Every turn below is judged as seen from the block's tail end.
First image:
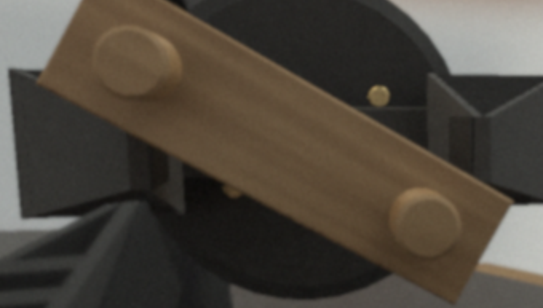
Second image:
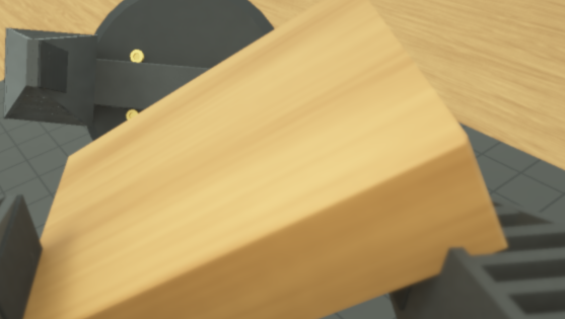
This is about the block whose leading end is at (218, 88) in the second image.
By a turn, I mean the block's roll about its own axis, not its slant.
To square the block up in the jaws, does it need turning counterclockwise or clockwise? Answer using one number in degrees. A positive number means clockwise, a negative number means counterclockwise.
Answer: +30
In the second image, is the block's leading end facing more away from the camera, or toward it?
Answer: Away
